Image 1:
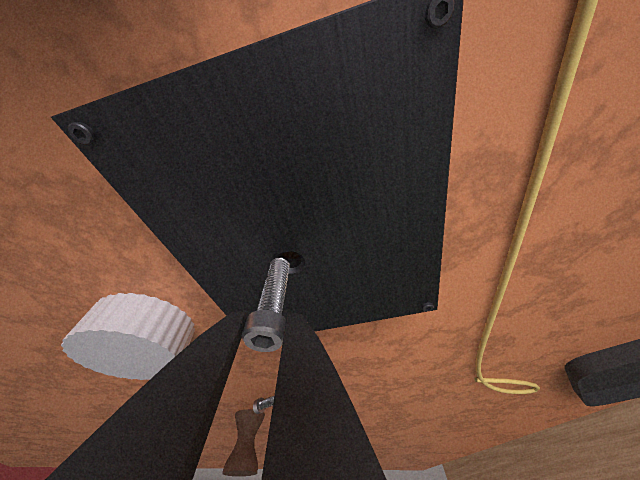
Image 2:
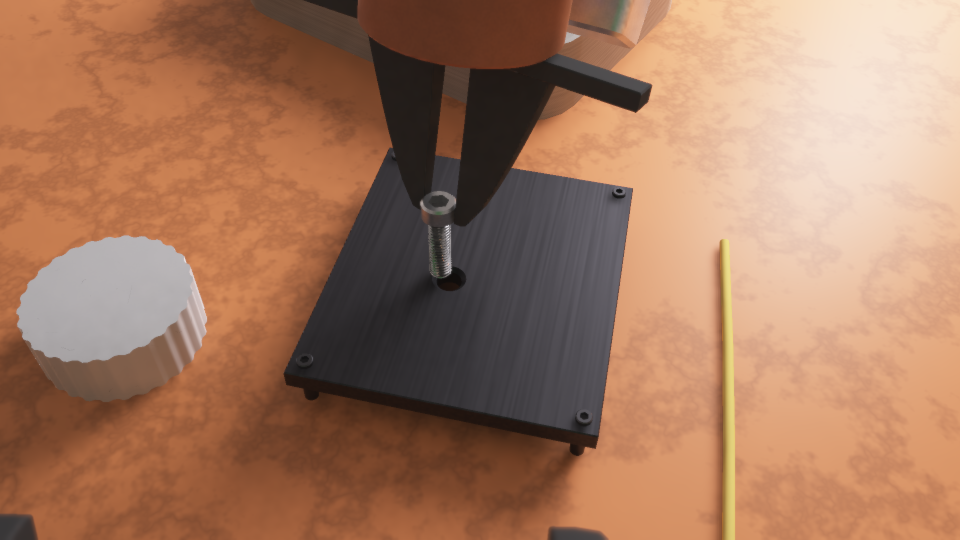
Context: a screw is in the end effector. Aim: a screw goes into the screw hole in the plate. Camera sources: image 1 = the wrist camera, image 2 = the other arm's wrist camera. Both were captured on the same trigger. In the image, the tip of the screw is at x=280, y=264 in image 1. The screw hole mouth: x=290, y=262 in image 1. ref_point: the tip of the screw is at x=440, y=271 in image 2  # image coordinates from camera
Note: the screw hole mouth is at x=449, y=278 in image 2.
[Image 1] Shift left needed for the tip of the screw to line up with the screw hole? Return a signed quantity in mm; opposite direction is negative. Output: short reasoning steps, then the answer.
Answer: Leading end at x=280, y=264, screw hole at x=290, y=262
Gap along the axis ≈ 1.6 mm
Pushed straight in, it lands at x=280, y=262
Its miss has a component of 9.4 px left
Scale that way ≈ 2.46 px/mm
Offset = 9.4 / 2.46 = 3.8 mm
So: -3.8
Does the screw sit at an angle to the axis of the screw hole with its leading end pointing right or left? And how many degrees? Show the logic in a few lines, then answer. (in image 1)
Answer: Leading end at x=280, y=264
30 mm back along its center line: x=265, y=331
If it were straight, that would be at x=269, y=334
The difference has a component of 4.7 px left
At about 3.41 px/mm, that's 4.7 / 3.41 = 1.4 mm
Its rear end leans asin(1.4 / 30) = 3° that way, so its leading end points right
So: right, 3°
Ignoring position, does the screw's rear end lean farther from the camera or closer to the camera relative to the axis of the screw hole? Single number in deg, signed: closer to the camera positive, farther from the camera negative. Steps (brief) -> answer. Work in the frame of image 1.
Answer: If it were straight, the screw would be seen about 44° from end-on
It's seen about 42° from end-on
Its rear end leans 44 - 42 = 2° closer to the camera, so its leading end points farther from the camera
So: 2
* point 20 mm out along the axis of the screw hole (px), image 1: x=285, y=302
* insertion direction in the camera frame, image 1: [-0.03, -0.61, 0.79]
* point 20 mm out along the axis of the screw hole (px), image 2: x=449, y=240
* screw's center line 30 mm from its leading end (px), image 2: x=439, y=208
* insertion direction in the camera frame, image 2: [-0.03, 0.68, 0.73]
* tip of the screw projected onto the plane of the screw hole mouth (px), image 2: x=440, y=274
